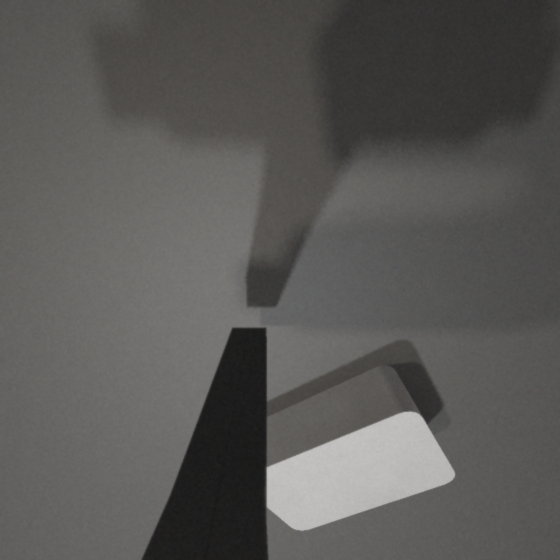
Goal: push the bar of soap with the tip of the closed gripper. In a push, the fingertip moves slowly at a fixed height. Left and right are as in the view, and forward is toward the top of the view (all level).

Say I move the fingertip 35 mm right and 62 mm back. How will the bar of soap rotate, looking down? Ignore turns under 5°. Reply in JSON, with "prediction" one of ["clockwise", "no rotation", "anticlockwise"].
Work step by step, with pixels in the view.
The push goes from (250, 340) to (332, 448).
In the view, it goes mostly down.
The center of mass is at (341, 451). Projected to the push's height, it's at (343, 460).
The push's line passes through the center of mass.
Pushing down, through the center of mass, slides it with almost no turn.
Answer: {"prediction": "no rotation"}

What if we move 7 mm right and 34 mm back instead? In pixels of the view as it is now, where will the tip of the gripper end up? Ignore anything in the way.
(272, 406)

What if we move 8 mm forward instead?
(249, 320)
